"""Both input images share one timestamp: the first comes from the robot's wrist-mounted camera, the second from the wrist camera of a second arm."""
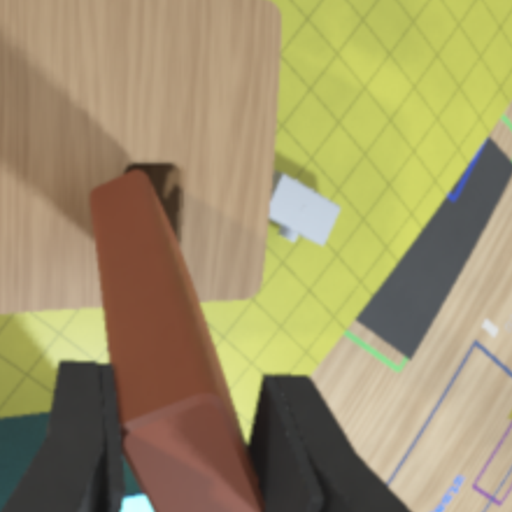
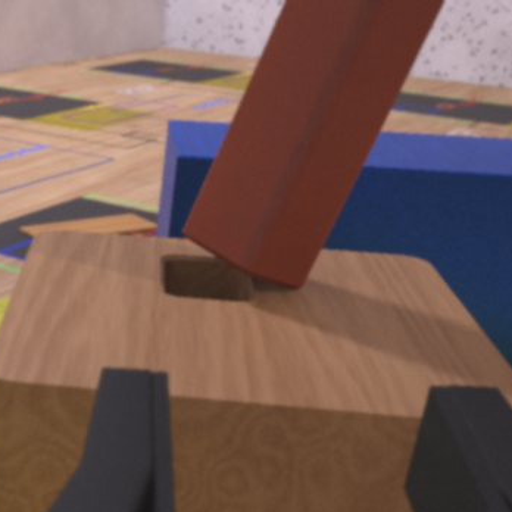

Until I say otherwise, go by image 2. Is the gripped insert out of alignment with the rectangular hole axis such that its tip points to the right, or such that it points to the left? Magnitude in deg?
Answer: left, 17.0°
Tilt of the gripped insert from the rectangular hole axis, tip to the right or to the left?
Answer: left
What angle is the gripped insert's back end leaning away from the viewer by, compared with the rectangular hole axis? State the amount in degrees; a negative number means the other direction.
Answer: 9.8
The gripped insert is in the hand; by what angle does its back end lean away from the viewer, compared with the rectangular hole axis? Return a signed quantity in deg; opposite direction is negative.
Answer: 9.8
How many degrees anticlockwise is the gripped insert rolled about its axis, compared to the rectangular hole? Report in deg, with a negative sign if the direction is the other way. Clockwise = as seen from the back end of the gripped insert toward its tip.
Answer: 29.3
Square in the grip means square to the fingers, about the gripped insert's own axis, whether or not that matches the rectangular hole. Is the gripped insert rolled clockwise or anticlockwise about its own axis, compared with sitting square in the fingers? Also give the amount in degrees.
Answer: anticlockwise, 29.3°
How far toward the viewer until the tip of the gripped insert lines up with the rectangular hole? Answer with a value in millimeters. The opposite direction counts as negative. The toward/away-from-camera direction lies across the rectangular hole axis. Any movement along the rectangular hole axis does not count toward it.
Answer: 2.6
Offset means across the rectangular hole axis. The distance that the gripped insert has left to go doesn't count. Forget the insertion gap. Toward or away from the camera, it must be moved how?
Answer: Toward the camera
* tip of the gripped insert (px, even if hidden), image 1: [134, 221]
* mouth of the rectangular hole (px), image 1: [152, 212]
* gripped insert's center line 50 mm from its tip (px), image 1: [152, 291]
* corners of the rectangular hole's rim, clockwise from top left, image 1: [126, 163], [183, 163], [176, 258], [121, 260]
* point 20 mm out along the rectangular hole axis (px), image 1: [182, 226]
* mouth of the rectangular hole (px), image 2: [205, 276]
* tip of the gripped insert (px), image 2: [238, 262]
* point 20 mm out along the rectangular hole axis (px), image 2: [217, 187]
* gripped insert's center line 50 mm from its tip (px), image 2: [343, 40]
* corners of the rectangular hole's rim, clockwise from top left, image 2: [164, 254], [242, 260], [252, 301], [164, 294]
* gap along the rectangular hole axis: 3.1 mm
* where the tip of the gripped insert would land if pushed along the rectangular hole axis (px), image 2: [236, 276]
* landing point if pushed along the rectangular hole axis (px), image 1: [130, 218]
